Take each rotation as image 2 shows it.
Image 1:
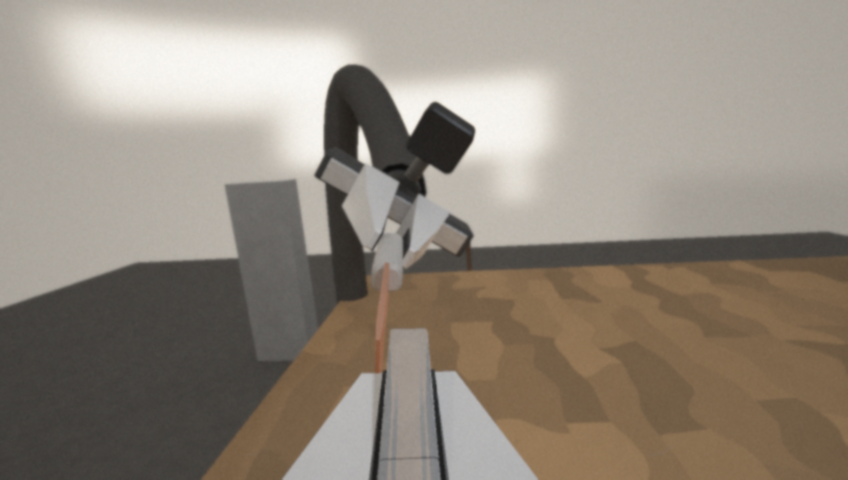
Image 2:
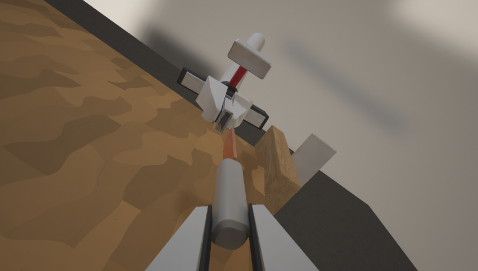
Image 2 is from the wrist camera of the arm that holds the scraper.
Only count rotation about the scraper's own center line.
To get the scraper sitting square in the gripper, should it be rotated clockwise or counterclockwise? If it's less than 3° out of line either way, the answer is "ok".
Counterclockwise
